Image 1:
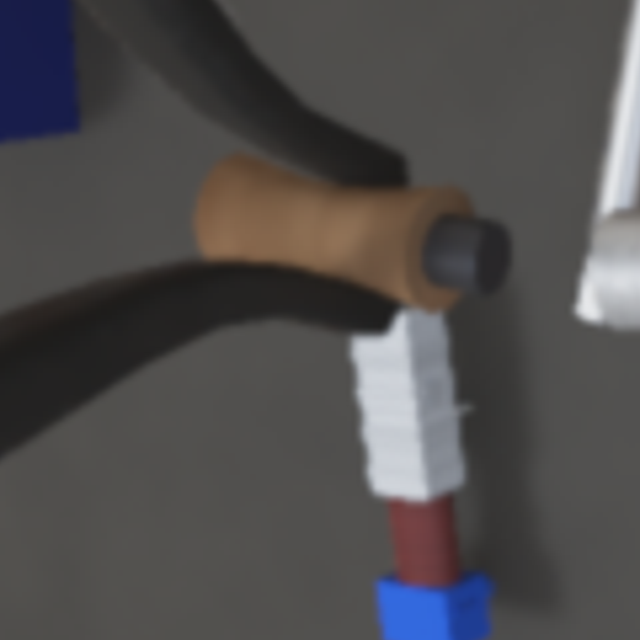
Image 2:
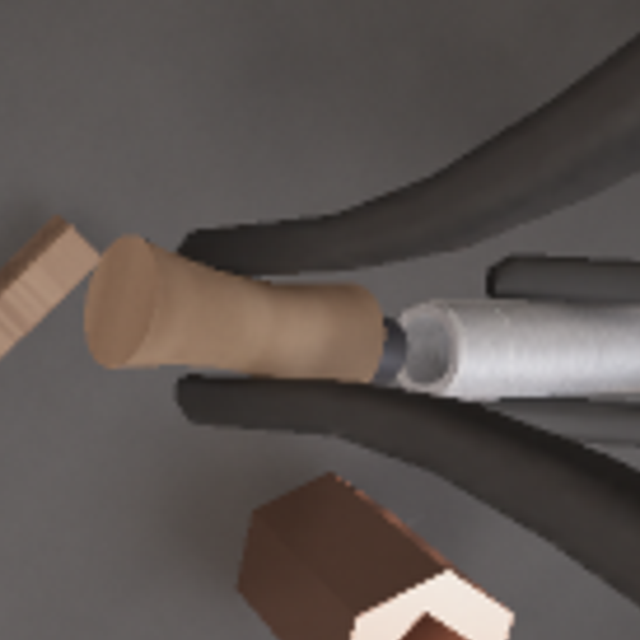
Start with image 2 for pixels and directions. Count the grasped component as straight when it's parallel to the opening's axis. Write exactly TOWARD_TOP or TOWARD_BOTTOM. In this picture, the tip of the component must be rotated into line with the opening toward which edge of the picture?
TOWARD_TOP
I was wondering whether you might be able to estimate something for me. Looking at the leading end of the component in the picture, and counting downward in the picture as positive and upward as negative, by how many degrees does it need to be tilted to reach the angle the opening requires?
-9°
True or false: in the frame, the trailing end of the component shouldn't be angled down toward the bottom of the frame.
False
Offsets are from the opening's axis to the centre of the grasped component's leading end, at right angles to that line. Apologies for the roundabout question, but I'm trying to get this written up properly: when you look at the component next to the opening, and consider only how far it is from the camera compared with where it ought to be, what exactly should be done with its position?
Move it farther from the camera
